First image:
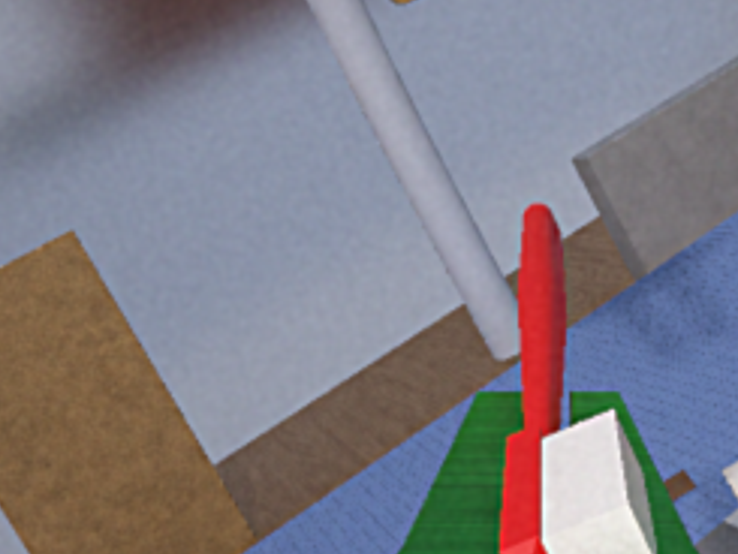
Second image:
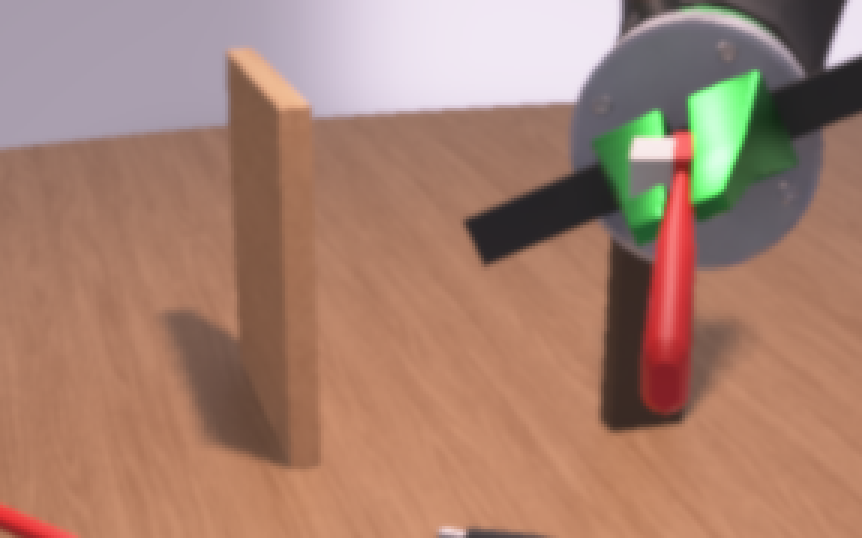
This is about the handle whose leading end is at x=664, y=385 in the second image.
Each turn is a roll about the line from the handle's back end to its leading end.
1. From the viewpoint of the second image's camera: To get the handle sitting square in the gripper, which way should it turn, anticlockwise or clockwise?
anticlockwise
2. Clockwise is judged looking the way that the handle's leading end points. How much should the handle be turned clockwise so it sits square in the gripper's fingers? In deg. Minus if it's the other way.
24
